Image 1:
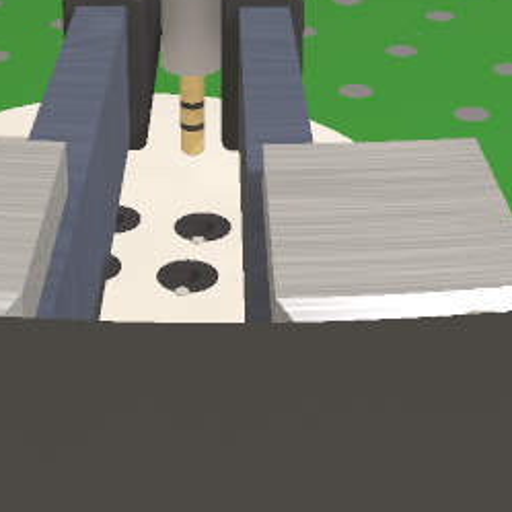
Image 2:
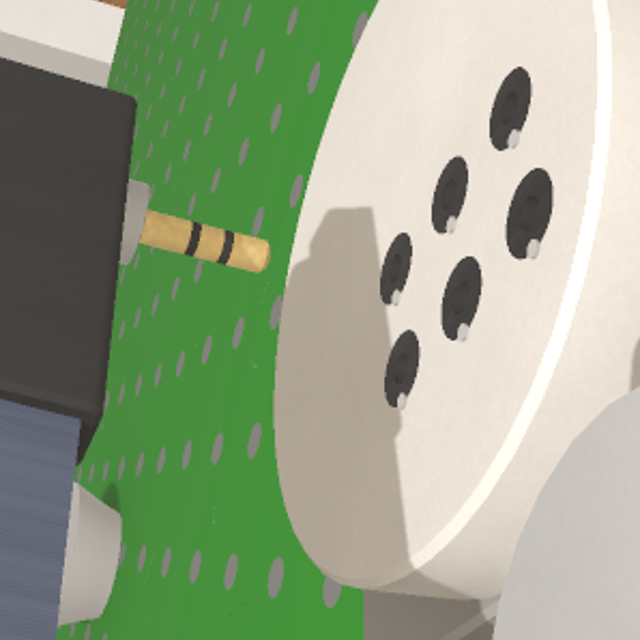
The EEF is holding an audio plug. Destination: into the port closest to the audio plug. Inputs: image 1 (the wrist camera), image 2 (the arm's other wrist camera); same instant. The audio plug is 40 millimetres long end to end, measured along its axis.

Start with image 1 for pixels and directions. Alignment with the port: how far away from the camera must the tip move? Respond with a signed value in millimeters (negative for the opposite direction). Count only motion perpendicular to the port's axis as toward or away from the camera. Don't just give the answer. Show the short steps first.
Image 1: tip at [192, 151], port at [187, 276]
Image 2: tip at [266, 257], port at [461, 298]
Let g be the gap along the axis, d the offset away from image 1's camera, and s the offset to the right in image 1
s ≈ 1.0 mm
In image 1 it looks 18.4 mm out along the axis: 0.83 g + 0.56 d = 18.4
In image 2 it looks 0.4 mm across the axis (down is positive): -0.65 d - 0.76 s = 0.4
Solving: g = 23.4 mm, d = -1.8 mm
=> 1.8
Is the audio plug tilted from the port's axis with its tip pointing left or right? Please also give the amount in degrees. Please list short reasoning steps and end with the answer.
Tip at [192, 151]
20 mm back along its center line: [191, 25]
If it were straight, that would be at [191, 25]
The difference has a component of 0.0 px right
At about 7.14 px/mm, that's 0.0 / 7.14 = 0.0 mm
Its rear end leans asin(0.0 / 20) = 0° that way
=> 0°
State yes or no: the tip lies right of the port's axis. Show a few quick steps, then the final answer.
Tip at [192, 151], port at [187, 276]
Gap along the axis ≈ 23.4 mm
Pushed straight in, it lands at [194, 282]
Its miss has a component of 6.6 px right
Scale that way ≈ 6.47 px/mm
Offset = 6.6 / 6.47 = 1.0 mm
=> yes
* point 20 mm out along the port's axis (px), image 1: [185, 166]
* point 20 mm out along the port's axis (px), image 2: [293, 260]
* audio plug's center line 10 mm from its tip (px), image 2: [174, 234]
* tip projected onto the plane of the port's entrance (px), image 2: [467, 303]
